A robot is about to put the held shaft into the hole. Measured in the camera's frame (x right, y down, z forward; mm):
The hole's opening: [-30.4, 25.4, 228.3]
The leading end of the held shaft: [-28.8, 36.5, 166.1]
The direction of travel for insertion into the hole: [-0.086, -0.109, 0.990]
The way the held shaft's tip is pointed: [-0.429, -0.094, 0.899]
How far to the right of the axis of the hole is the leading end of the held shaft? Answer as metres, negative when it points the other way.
-0.0038

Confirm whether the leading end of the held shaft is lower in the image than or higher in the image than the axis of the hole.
lower

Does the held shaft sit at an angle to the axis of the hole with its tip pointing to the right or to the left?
left
